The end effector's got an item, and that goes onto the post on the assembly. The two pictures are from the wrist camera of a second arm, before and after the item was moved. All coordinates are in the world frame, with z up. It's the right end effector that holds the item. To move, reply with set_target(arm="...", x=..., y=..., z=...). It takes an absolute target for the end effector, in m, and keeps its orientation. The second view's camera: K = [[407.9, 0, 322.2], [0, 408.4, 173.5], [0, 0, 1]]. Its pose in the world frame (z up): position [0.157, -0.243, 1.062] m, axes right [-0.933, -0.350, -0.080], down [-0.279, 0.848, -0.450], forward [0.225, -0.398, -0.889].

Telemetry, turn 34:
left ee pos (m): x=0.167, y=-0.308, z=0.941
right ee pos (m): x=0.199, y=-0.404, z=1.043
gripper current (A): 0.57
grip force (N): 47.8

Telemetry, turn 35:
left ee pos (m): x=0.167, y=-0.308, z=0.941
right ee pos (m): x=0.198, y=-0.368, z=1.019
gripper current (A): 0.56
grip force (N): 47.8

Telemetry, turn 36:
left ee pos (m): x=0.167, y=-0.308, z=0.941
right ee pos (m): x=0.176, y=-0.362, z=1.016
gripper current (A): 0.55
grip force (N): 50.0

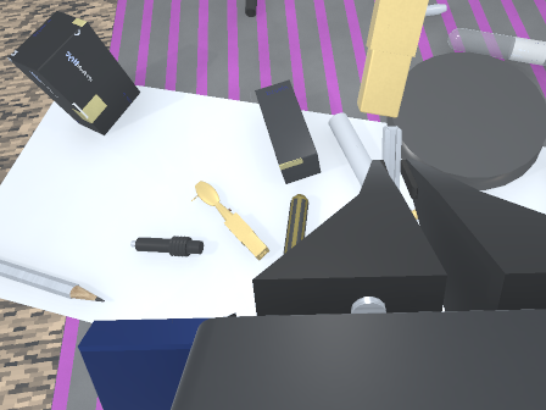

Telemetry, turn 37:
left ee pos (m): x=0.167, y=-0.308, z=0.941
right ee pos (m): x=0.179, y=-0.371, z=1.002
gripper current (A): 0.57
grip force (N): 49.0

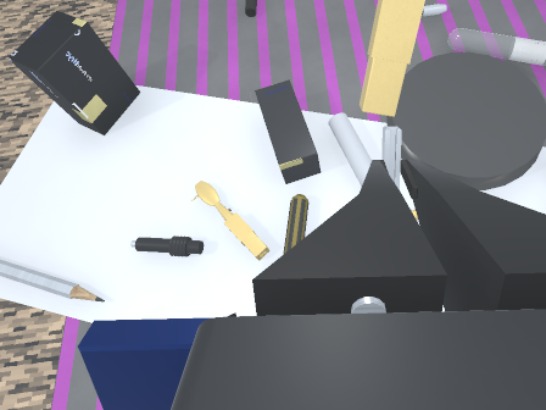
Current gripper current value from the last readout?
0.57 A

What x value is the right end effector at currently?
0.179
